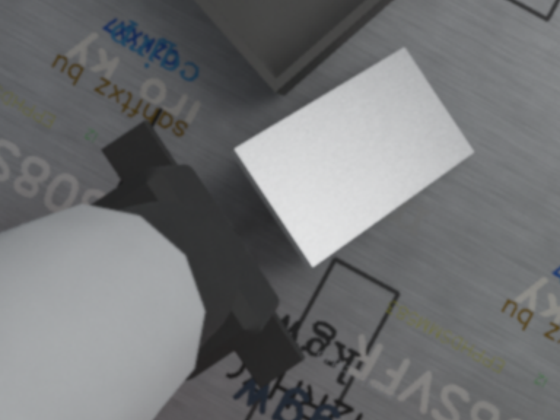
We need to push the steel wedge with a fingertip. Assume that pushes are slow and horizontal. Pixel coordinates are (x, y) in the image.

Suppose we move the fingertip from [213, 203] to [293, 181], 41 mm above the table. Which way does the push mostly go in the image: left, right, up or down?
right

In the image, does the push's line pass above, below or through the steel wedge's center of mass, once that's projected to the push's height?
Through it

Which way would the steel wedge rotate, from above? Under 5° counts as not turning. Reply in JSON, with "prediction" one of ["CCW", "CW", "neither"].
{"prediction": "neither"}
